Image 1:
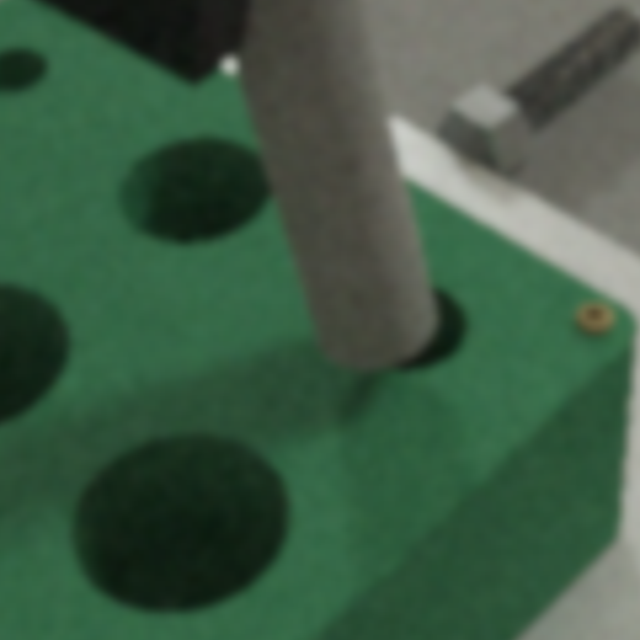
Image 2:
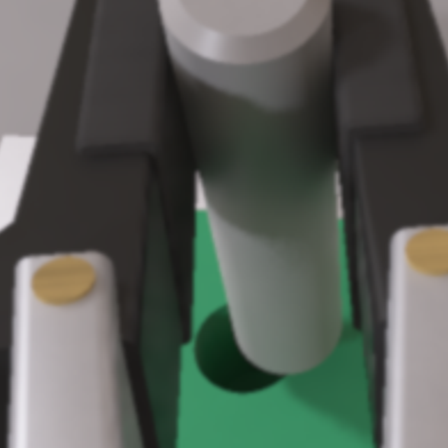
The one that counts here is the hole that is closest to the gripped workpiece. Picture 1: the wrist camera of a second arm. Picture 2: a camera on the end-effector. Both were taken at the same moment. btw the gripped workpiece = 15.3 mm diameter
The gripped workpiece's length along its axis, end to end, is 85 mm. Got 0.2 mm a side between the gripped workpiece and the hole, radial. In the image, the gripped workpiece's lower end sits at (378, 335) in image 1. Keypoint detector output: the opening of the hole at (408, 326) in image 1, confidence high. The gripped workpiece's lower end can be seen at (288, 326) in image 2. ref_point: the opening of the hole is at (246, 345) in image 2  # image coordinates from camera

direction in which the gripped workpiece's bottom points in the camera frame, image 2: [-0.02, 0.48, 0.88]
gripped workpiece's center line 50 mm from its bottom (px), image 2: (267, 165)
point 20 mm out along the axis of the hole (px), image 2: (232, 274)
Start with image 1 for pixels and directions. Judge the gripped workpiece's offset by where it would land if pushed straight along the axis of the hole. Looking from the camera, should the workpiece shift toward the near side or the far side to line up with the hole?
Far side
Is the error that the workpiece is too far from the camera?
No
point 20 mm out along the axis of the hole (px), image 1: (401, 216)
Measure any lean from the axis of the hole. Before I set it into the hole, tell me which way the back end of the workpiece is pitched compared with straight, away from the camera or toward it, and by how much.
Away from the camera by 4°
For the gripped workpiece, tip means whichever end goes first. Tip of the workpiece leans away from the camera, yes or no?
No
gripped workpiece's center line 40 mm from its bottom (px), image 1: (310, 79)
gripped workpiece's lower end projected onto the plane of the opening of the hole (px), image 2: (291, 342)
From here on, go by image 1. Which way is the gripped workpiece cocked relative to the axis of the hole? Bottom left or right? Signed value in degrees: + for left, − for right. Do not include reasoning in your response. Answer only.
-7
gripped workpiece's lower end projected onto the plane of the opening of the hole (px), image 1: (380, 359)
